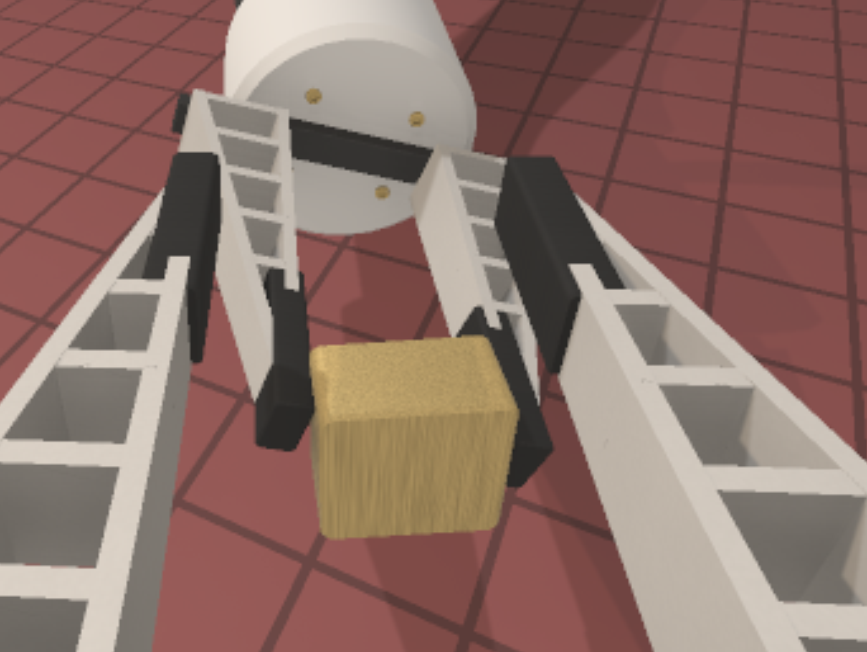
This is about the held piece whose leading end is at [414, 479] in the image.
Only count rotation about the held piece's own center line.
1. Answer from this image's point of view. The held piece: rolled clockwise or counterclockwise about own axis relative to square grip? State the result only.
Counterclockwise
